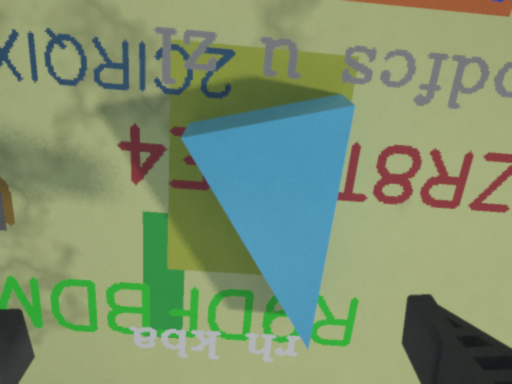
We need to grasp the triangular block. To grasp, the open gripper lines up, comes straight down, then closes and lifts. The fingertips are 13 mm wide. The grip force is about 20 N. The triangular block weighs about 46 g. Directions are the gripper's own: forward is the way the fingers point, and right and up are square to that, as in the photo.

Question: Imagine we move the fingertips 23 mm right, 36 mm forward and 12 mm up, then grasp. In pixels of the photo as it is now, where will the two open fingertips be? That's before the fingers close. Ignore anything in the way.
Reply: (143, 224) and (439, 214)

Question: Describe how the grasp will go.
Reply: The fingers miss it, and close on air.

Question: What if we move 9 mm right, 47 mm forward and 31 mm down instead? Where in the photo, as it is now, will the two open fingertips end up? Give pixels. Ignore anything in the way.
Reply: (126, 315) and (377, 306)
